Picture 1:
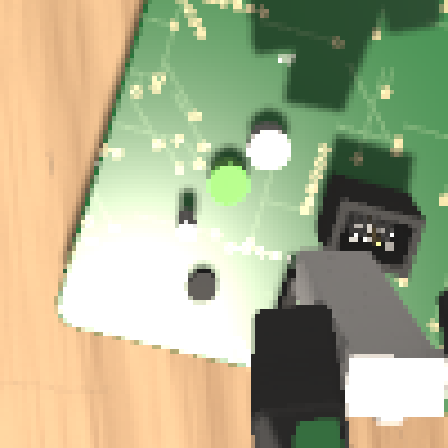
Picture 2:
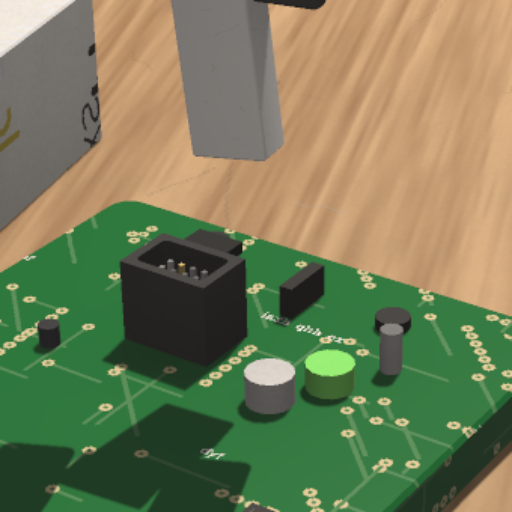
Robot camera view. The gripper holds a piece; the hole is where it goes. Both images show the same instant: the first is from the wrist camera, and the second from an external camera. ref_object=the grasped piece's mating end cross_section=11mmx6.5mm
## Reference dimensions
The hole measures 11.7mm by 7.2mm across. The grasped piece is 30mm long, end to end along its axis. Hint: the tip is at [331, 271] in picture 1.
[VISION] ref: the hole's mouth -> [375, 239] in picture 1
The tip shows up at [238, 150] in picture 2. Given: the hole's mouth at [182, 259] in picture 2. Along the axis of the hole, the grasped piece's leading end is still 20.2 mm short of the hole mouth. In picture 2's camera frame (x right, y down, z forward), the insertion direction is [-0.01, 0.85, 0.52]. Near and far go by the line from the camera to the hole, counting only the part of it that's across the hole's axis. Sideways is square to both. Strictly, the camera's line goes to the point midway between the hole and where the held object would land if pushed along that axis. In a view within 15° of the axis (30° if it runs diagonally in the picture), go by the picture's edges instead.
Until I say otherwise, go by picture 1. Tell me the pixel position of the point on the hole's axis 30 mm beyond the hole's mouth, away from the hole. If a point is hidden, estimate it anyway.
[416, 327]
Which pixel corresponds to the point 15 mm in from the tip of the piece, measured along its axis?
[361, 323]
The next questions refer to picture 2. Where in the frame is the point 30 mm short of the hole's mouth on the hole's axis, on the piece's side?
[173, 62]
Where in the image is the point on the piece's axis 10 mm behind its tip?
[229, 79]
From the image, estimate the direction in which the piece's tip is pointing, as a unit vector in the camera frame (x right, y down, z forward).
[0.10, 0.88, 0.46]
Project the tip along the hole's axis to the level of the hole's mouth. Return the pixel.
[242, 282]
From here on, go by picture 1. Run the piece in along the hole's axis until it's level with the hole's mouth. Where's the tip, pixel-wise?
[313, 218]
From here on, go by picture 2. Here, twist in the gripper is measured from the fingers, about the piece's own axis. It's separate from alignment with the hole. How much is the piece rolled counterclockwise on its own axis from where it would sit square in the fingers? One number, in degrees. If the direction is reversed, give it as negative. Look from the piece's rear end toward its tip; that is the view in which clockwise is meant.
-14
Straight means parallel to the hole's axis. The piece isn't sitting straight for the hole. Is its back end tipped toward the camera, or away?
Away
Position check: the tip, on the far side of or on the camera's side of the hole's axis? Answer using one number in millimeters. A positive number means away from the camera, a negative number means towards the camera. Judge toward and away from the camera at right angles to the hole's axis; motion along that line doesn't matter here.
-7.3
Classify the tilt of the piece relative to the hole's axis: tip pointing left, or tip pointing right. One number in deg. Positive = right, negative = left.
6
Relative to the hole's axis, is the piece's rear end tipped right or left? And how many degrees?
6° left
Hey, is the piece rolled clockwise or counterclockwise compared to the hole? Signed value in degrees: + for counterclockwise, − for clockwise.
9
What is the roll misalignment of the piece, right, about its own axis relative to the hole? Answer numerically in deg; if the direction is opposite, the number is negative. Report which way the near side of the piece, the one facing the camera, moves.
9
